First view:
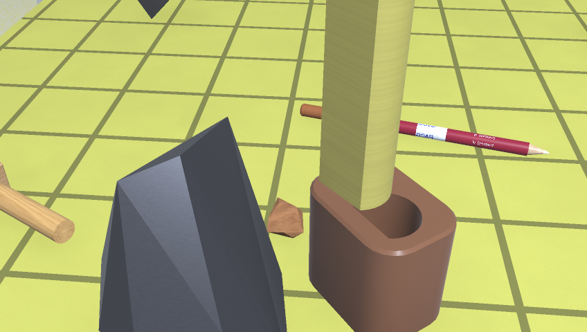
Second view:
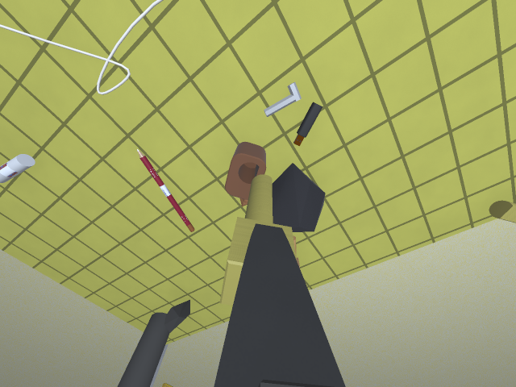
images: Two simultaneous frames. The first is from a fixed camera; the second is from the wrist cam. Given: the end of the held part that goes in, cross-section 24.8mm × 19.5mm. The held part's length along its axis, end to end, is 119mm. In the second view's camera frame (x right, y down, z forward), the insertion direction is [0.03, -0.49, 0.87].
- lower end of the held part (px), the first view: [354, 187]
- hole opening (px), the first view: [386, 214]
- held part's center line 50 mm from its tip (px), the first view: [365, 49]
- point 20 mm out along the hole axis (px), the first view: [391, 170]
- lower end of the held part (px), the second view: [262, 185]
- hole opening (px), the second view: [249, 173]
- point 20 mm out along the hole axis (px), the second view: [248, 181]
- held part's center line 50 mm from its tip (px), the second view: [261, 213]
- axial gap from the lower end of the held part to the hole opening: 19 mm
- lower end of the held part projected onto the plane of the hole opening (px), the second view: [263, 177]
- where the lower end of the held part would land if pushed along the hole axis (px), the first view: [351, 228]
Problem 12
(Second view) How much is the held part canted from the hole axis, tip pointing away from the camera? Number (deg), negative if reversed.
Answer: 0
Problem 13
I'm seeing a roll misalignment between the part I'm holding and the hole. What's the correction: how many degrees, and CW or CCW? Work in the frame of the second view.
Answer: 6° CW
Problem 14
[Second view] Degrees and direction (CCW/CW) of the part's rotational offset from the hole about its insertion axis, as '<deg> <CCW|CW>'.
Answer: 6 CCW
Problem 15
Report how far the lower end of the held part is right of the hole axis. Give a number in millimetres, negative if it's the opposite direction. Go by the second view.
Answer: 15
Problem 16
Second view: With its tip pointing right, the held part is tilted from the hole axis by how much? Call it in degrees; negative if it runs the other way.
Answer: 1
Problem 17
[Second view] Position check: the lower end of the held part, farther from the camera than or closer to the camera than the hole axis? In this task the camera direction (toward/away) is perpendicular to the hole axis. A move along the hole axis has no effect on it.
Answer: farther
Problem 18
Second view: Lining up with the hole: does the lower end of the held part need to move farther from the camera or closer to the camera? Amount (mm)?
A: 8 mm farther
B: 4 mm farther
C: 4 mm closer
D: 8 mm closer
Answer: C
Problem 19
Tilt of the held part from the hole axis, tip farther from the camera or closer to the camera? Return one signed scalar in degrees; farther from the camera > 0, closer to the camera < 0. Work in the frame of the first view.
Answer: -1
